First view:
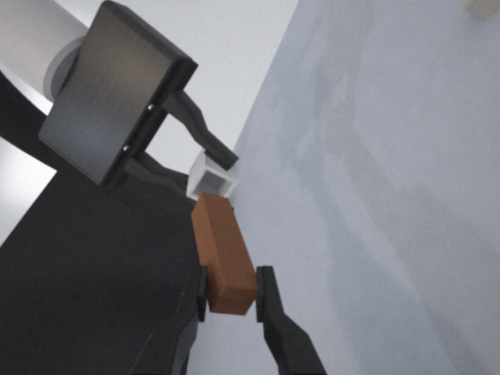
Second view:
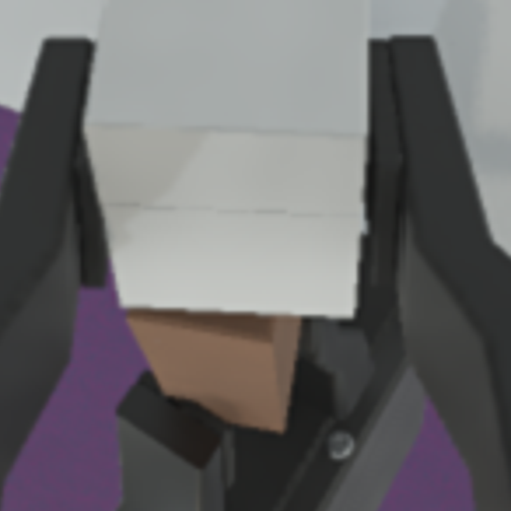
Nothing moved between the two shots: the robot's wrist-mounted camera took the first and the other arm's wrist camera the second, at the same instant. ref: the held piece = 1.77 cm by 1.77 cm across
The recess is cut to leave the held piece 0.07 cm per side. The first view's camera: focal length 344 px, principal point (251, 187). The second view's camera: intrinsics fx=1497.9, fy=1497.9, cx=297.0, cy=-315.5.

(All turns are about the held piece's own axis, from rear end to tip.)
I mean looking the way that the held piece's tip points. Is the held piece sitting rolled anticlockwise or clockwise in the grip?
Clockwise
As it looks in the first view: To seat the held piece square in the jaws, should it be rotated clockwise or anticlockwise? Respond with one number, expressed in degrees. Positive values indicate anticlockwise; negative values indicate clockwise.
23
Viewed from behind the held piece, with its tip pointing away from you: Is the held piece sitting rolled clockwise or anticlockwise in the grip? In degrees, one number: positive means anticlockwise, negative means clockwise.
-23
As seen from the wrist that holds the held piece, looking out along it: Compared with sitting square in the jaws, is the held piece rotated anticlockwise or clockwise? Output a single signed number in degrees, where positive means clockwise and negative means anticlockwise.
23
